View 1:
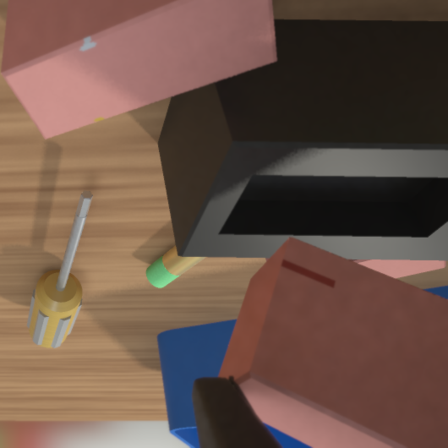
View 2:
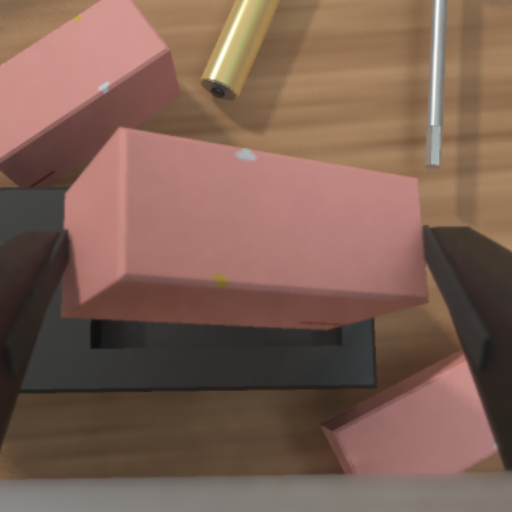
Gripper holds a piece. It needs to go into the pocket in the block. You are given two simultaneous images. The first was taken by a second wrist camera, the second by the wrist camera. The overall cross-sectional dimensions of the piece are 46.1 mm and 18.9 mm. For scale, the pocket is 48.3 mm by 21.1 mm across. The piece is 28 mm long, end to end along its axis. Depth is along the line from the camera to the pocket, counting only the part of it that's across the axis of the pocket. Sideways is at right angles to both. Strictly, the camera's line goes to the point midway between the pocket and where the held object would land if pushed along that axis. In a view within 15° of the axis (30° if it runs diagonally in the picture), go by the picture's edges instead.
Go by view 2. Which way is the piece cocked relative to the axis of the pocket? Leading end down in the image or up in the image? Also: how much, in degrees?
down, 5°
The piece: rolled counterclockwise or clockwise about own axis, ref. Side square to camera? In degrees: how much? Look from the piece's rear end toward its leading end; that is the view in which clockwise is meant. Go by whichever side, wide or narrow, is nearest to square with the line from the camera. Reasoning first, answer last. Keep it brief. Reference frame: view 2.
Across its leading end, its midline runs from (202, 216) to (204, 320)
Square to the camera, that would run from (177, 220) to (228, 314)
So it's rolled about 30° clockwise
So: clockwise, 30°
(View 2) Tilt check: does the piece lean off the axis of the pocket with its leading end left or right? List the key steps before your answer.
Leading end at (203, 267)
20 mm back along its center line: (260, 236)
If it were straight, that would be at (194, 244)
The difference has a component of 66.0 px right
At about 7.2 px/mm, that's 66.0 / 7.2 = 9.2 mm
Its rear end leans asin(9.2 / 20) = 27° that way, so its leading end points left
So: left
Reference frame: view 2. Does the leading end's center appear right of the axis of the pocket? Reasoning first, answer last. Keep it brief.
Leading end at (203, 267), pocket at (216, 292)
Gap along the axis ≈ 22.1 mm
Pushed straight in, it lands at (210, 285)
Its miss has a component of 6.3 px left
Scale that way ≈ 5.17 px/mm
Offset = 6.3 / 5.17 = 1.2 mm
So: no
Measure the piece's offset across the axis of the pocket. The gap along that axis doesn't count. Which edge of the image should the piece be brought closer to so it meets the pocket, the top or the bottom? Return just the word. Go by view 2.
bottom
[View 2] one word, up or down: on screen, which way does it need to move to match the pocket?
down
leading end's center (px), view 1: (393, 308)
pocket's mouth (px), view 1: (347, 208)
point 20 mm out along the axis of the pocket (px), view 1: (386, 295)
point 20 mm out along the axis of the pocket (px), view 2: (211, 277)
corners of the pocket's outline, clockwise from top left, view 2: (92, 240), (338, 237), (342, 345), (89, 349)
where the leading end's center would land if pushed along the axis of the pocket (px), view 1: (349, 212)
